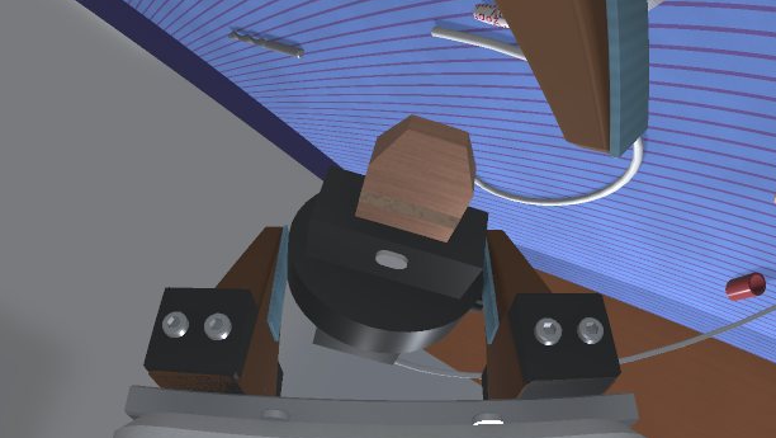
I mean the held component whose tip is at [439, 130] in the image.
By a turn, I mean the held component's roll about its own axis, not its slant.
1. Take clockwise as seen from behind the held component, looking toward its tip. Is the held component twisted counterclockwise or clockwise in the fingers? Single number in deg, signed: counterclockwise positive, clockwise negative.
11
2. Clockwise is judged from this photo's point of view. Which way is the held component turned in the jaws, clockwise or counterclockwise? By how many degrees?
Clockwise, 11°
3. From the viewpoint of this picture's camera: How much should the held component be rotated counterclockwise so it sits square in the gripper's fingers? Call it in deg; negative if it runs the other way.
11
